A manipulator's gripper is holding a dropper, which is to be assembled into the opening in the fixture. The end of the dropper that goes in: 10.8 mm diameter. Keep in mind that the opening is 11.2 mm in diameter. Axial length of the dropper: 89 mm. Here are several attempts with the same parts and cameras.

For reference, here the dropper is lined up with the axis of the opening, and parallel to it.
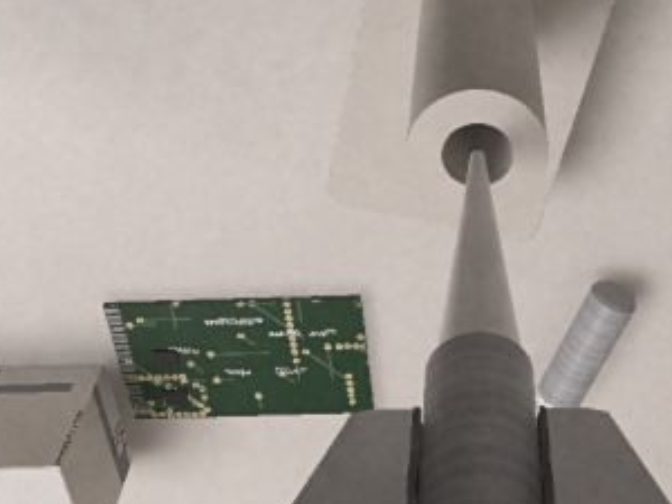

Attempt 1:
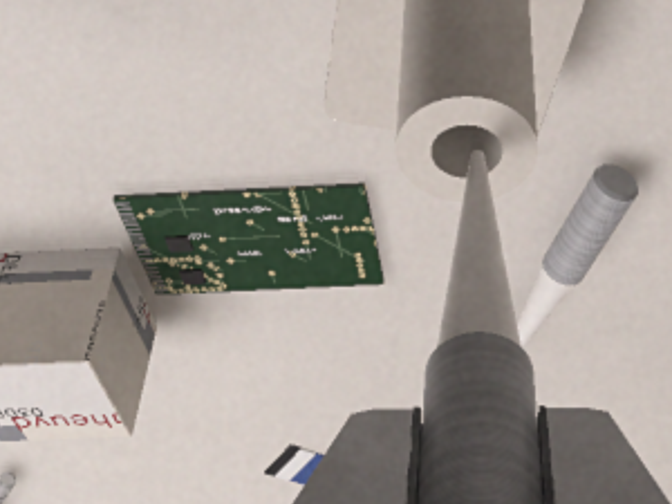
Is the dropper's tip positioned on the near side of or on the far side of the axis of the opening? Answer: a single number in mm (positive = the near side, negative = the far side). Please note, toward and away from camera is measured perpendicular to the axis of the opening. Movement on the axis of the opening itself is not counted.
0.0

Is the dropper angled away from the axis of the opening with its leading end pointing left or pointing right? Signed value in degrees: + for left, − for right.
0

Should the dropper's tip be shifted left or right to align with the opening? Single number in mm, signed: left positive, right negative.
1.7

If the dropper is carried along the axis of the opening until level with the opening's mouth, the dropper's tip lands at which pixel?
(477, 152)

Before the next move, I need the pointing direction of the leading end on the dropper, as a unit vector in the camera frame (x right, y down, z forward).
[0.00, -0.59, 0.81]

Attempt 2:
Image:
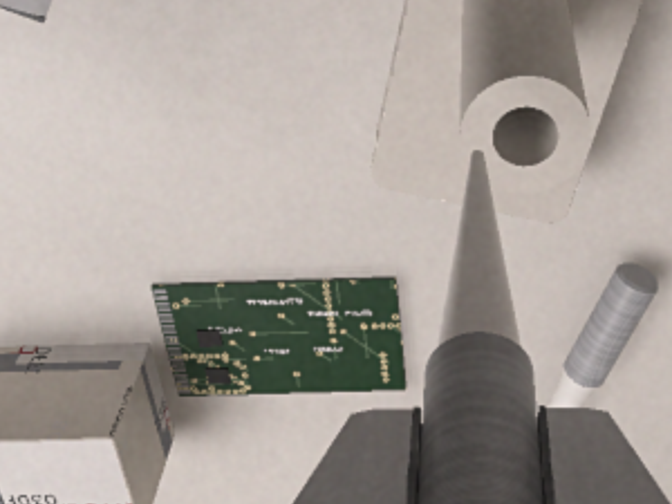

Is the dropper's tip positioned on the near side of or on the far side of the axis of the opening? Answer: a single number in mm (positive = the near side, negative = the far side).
5.1

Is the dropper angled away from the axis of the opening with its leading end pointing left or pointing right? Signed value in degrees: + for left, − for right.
0

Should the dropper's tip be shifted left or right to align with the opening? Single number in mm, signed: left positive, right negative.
-7.9

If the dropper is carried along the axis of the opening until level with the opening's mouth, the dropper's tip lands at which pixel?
(477, 112)

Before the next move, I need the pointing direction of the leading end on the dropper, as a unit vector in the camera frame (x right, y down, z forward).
[0.00, -0.59, 0.81]

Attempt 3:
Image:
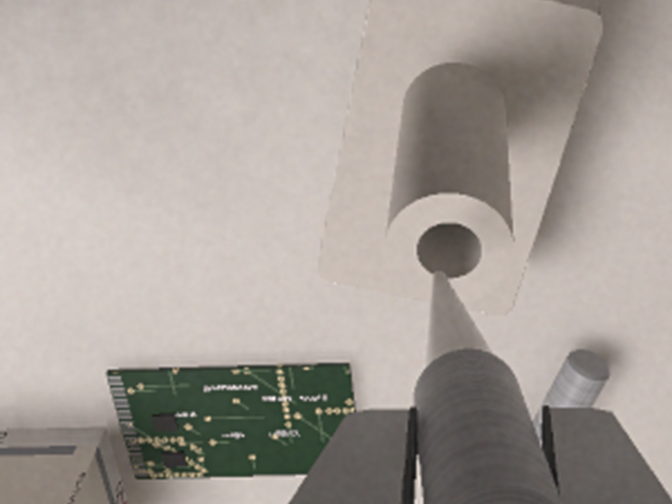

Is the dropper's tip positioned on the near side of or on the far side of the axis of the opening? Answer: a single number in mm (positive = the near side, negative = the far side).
1.0

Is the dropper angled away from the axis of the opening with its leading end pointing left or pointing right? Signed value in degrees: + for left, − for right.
4

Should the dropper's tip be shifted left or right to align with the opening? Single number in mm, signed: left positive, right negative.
-1.5

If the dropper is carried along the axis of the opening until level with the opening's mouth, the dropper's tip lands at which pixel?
(440, 245)

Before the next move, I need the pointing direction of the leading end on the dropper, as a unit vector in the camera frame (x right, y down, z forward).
[-0.09, -0.29, 0.95]

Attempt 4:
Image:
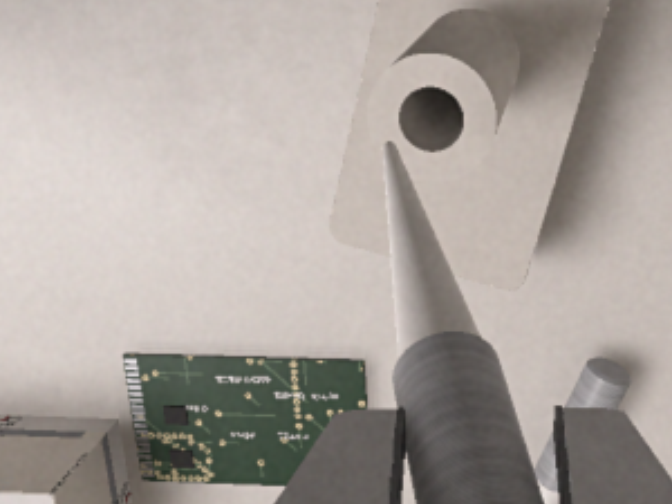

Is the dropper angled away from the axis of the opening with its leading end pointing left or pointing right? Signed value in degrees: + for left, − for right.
17

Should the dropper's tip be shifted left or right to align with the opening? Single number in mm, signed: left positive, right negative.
-3.7

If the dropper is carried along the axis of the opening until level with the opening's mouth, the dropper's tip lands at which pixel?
(409, 119)

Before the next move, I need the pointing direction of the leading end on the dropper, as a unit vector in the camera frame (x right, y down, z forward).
[-0.18, -0.61, 0.77]

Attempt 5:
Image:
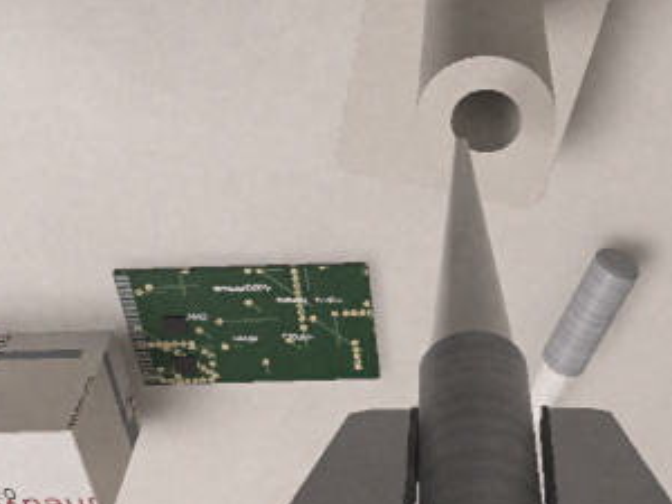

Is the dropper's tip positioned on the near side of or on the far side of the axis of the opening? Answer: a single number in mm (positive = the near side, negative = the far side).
-0.7

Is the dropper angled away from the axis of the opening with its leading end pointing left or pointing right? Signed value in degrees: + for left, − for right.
2

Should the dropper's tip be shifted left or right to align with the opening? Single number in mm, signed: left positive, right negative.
-4.0

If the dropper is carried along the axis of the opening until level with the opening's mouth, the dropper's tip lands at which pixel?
(461, 125)

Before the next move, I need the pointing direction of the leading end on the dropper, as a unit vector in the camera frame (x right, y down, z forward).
[-0.04, -0.62, 0.79]

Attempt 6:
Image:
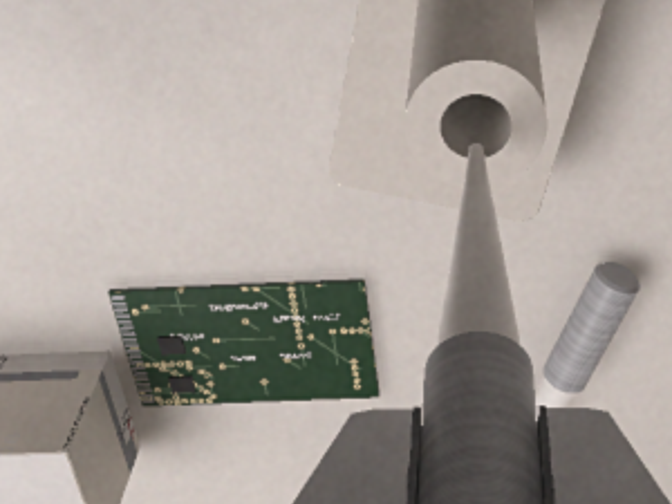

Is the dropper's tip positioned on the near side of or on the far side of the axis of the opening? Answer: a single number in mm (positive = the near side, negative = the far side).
-2.2

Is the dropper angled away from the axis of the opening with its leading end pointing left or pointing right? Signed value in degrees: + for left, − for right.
0

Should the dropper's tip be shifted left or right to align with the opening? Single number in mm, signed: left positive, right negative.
0.0

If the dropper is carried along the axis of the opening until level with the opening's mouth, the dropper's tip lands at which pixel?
(476, 139)

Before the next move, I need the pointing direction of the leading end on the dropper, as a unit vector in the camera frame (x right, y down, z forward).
[0.00, -0.61, 0.80]

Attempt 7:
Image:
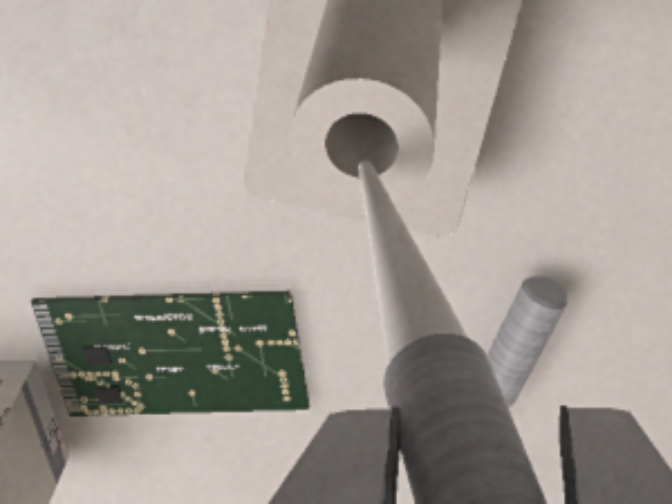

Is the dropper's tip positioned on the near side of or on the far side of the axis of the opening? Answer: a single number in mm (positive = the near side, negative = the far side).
-3.2

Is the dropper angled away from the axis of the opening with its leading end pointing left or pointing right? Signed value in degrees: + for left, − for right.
13

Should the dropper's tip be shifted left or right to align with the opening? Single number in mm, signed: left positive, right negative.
1.1

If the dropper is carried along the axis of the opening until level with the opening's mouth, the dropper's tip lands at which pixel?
(365, 165)

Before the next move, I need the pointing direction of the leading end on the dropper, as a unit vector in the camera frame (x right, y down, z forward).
[-0.24, -0.56, 0.79]
